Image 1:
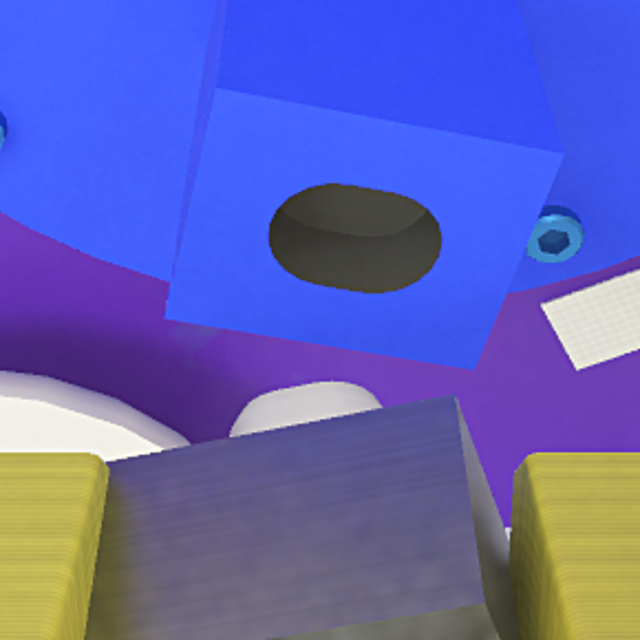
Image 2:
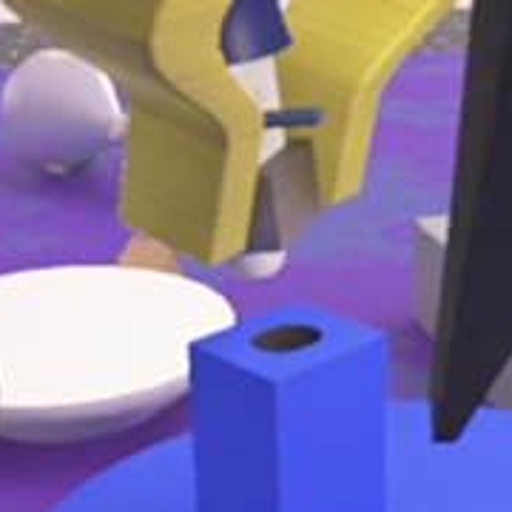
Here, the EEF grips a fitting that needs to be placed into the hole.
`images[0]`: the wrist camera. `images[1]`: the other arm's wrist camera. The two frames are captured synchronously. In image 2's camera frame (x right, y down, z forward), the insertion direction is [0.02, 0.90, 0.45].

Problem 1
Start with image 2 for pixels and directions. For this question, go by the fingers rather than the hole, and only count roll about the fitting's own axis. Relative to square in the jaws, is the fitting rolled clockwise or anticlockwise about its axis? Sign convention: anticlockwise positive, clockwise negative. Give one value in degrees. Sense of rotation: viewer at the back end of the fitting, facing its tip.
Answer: 16
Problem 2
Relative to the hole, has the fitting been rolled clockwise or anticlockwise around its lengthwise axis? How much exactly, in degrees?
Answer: Anticlockwise, 29 degrees
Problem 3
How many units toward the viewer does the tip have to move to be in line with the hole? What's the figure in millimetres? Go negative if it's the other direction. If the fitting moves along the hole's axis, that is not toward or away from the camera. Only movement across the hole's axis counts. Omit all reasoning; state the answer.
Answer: 6.2
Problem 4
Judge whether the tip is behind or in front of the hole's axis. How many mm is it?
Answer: Behind, 6.2 mm
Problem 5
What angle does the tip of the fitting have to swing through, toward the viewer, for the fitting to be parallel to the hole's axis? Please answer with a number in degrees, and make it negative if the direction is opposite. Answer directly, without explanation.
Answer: -3
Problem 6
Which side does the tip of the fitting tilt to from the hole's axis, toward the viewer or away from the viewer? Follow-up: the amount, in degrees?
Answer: Toward, 3 degrees
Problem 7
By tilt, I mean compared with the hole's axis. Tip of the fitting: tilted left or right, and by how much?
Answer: Right by 7°
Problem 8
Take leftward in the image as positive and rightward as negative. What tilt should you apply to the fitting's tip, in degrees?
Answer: 7°
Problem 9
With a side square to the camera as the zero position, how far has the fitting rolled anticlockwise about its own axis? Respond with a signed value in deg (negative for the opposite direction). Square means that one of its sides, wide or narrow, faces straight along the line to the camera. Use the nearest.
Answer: -22
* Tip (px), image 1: (310, 416)
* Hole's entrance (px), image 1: (355, 240)
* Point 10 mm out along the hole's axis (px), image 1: (360, 357)
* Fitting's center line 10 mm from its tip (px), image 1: (314, 579)
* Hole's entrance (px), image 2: (286, 338)
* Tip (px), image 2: (258, 268)
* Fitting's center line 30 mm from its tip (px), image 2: (225, 60)
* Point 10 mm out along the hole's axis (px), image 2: (284, 273)
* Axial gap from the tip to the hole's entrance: 8.4 mm
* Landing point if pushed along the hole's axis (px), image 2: (260, 322)
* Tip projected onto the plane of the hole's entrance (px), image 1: (311, 316)
